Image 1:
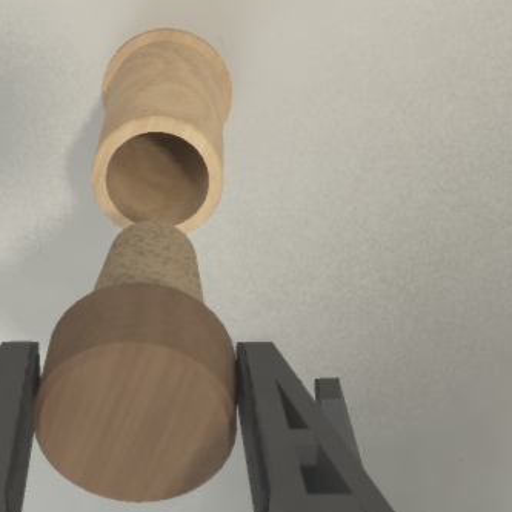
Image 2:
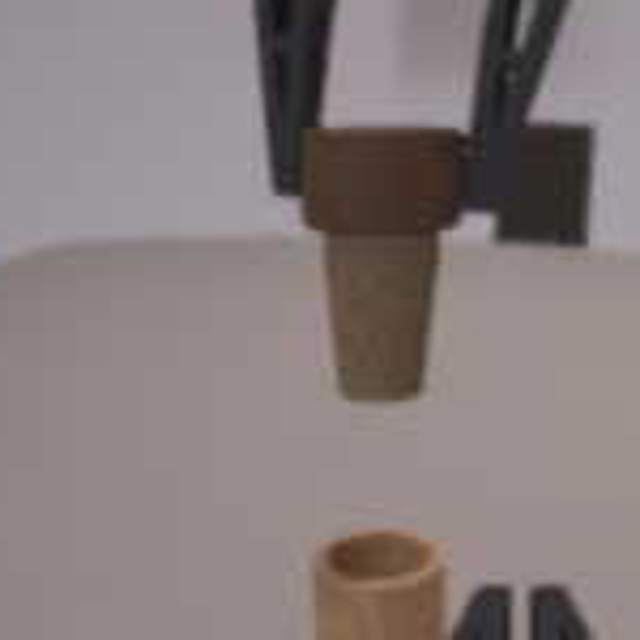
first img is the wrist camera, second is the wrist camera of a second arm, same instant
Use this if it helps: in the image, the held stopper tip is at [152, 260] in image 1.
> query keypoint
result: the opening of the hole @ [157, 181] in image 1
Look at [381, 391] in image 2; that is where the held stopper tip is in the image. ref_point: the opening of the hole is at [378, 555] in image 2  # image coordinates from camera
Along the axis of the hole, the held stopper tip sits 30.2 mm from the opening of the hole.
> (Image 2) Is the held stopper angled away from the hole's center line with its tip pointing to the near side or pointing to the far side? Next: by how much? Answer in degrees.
0.0°
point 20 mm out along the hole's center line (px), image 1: [151, 232]
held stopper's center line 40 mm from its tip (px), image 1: [135, 415]
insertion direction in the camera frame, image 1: [0.04, -0.60, 0.80]
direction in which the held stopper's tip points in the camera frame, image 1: [0.04, -0.60, 0.80]
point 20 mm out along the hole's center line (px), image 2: [376, 449]
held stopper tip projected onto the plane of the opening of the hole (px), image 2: [383, 555]
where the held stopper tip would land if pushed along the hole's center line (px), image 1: [161, 179]
